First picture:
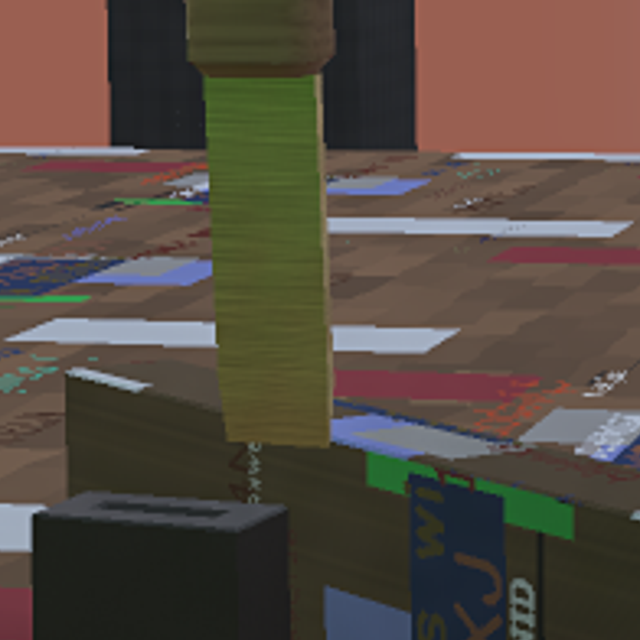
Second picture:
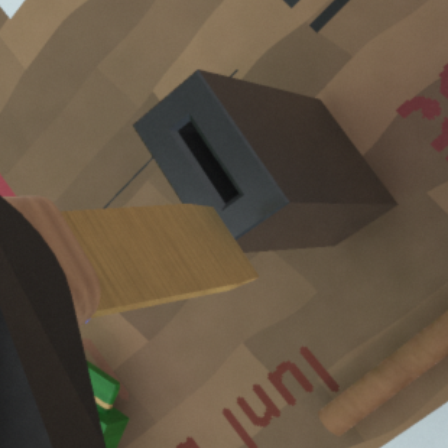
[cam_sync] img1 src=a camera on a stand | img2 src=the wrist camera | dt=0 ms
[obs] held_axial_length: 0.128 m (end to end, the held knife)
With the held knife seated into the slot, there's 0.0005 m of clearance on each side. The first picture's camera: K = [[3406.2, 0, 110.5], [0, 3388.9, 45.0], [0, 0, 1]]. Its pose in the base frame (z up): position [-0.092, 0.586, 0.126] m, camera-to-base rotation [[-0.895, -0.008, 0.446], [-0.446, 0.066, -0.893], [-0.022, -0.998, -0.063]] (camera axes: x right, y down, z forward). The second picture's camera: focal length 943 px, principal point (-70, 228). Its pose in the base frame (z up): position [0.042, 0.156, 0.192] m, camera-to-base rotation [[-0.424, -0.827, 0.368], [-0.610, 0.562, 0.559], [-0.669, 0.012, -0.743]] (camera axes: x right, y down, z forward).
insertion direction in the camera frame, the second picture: [0.67, -0.01, 0.74]
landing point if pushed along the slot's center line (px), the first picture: (280, 518)
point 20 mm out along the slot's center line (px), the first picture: (155, 349)
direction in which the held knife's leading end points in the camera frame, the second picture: [0.71, -0.05, 0.71]
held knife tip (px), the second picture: (233, 242)
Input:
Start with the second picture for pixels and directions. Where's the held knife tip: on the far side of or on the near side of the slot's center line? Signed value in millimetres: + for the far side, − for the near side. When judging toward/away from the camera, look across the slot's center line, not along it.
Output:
-9.6
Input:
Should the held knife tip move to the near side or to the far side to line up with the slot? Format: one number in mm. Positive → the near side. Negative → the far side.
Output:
-9.6
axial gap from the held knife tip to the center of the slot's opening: 9.3 mm
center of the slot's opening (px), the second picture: (205, 161)
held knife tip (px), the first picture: (278, 443)
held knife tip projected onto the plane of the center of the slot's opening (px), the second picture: (257, 241)
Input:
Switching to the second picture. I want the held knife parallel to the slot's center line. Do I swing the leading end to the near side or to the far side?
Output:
far side
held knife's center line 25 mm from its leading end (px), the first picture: (269, 242)
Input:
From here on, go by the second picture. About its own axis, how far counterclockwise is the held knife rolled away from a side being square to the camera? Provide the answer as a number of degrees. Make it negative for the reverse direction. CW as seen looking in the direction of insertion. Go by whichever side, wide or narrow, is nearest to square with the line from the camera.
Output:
27
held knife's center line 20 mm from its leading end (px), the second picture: (165, 251)
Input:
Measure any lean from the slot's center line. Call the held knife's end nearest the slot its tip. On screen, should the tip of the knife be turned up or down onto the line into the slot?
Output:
down
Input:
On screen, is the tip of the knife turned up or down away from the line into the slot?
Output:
up
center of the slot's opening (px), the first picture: (159, 509)
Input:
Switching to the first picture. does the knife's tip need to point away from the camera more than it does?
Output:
no
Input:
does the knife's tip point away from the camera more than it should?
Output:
yes
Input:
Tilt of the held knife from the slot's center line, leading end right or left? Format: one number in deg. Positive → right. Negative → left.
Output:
1
